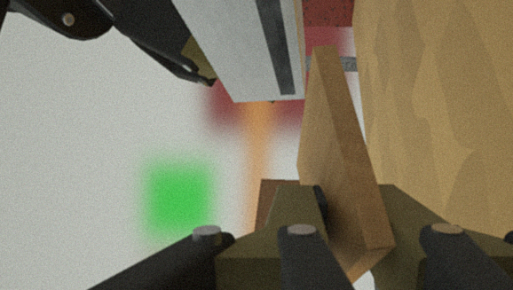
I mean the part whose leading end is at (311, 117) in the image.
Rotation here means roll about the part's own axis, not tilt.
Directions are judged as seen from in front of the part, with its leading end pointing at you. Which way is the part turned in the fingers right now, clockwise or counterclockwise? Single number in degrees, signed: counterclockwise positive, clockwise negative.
3
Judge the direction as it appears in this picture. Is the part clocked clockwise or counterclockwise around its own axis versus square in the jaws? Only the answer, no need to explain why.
Clockwise
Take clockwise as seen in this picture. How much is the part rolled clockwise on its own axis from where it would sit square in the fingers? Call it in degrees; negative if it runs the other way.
3
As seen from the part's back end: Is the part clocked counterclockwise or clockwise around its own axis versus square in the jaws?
Clockwise
